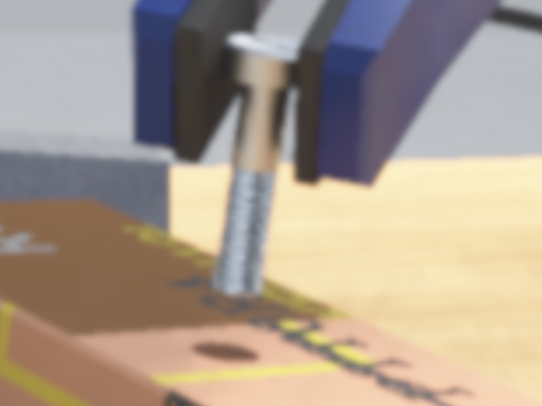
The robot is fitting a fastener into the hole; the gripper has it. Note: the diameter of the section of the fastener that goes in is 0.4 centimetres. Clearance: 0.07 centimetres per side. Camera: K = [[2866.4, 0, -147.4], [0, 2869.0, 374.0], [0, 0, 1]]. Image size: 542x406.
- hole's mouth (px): (225,352)
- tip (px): (236,290)
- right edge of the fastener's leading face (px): (261,293)
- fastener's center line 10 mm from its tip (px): (254,167)
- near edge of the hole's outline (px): (223,361)
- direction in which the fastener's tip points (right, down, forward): [-0.10, 0.95, 0.29]
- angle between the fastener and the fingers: 66°
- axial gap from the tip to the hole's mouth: 4.2 mm
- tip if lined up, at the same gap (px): (232,301)
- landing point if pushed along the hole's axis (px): (228,340)
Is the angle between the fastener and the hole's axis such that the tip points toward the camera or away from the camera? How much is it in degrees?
0°
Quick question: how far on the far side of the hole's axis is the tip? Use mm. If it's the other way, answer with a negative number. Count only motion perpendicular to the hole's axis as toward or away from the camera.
3.6
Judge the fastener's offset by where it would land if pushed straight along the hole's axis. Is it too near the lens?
No
